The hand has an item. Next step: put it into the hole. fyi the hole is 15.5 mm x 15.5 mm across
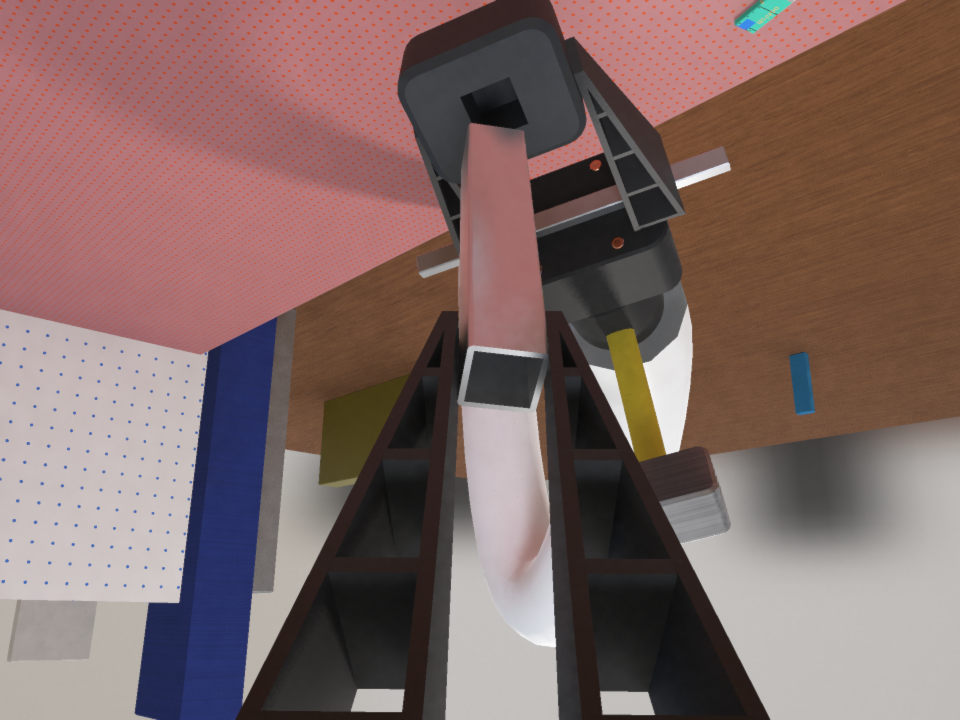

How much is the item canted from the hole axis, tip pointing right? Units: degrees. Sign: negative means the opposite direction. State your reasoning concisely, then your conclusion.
Tip at x=492, y=152
50 mm back along its center line: x=497, y=258
If it were straight, that would be at x=493, y=259
The difference has a component of 3.7 px right
At about 4.55 px/mm, that's 3.7 / 4.55 = 0.8 mm
Its tail end leans asin(0.8 / 50) = 1° that way, so its tip points left
Answer: -1
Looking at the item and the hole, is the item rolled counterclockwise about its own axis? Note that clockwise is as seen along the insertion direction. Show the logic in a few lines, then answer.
Across its tip, its midline runs from x=464, y=149 to x=519, y=156
Matched to the hole, that would run from x=466, y=163 to x=518, y=142
So it's rolled about 32° clockwise
Answer: no
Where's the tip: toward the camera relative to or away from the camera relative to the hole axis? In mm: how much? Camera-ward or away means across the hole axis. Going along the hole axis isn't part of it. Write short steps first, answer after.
Tip at x=492, y=152, hole at x=494, y=110
Gap along the axis ≈ 29.6 mm
Pushed straight in, it lands at x=491, y=105
Its miss has a component of 5.2 px toward the camera
Scale that way ≈ 3.24 px/mm
Offset = 5.2 / 3.24 = 1.6 mm
Answer: toward, 1.6 mm
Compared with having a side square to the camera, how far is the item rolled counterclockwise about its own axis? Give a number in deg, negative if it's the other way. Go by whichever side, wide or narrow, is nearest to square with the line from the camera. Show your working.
Across its tip, its midline runs from x=464, y=149 to x=519, y=156
Square to the camera, that would run from x=464, y=154 to x=520, y=151
So it's rolled about 12° clockwise
Answer: -12
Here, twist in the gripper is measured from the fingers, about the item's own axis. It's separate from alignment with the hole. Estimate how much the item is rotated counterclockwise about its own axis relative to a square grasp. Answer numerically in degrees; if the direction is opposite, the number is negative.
-10
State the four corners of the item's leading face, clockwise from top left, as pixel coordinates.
x=468, y=122, x=525, y=130, x=514, y=181, x=460, y=174
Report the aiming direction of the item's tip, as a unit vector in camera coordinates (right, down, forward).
[-0.01, -0.65, 0.76]
